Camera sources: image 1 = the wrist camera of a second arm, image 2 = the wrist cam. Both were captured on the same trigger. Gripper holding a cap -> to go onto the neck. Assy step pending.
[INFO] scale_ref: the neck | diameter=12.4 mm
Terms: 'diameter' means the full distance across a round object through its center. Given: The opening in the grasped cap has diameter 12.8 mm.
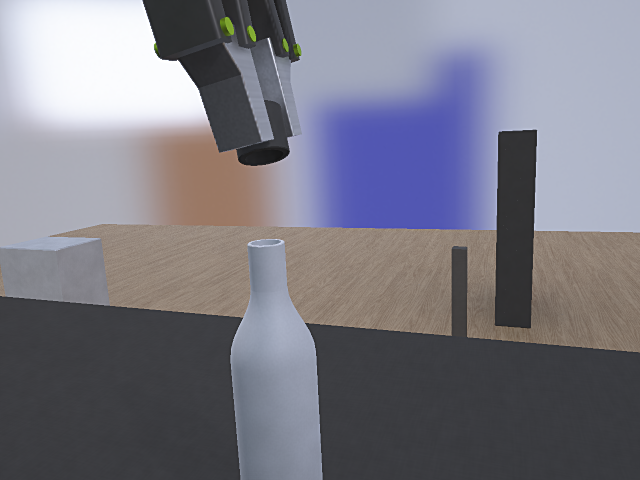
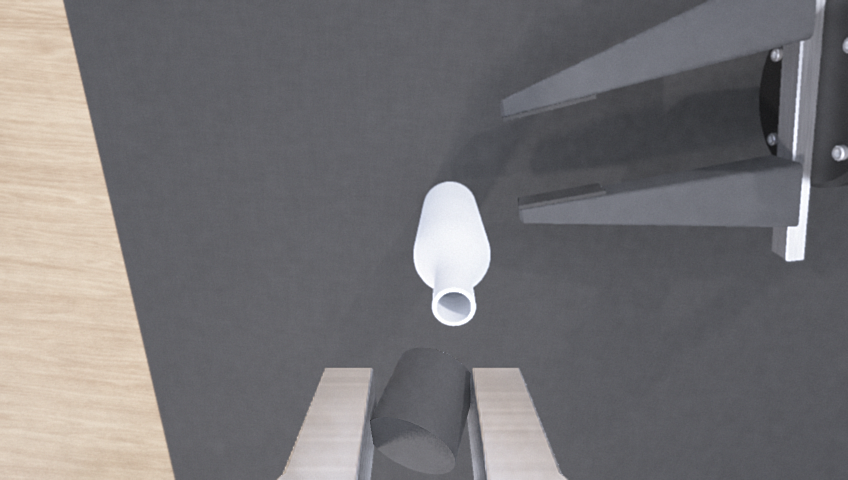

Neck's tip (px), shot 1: (265, 242)
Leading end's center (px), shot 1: (264, 157)
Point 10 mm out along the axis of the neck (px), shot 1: (263, 212)
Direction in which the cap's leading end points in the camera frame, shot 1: [0.20, 0.97, -0.16]
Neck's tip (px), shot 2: (453, 307)
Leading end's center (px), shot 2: (435, 374)
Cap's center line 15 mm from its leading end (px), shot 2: (411, 441)
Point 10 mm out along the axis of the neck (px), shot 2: (454, 326)
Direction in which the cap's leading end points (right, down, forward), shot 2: [0.33, -0.54, 0.77]
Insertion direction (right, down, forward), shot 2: [0.06, -0.35, 0.94]
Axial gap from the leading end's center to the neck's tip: 28.0 mm
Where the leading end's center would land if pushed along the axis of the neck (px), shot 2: (438, 307)
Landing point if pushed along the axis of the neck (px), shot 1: (269, 239)

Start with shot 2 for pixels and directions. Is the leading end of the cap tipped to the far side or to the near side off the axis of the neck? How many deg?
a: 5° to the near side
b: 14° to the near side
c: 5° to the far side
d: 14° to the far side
b

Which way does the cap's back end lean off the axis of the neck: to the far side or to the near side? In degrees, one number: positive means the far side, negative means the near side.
14

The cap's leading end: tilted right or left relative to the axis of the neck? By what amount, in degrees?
Right, 16°

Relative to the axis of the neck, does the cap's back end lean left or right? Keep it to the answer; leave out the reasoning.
Left

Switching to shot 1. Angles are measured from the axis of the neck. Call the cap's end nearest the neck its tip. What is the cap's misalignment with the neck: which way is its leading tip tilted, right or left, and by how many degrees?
Right, 7 degrees

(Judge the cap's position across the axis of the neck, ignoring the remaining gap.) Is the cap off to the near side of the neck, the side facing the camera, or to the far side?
far
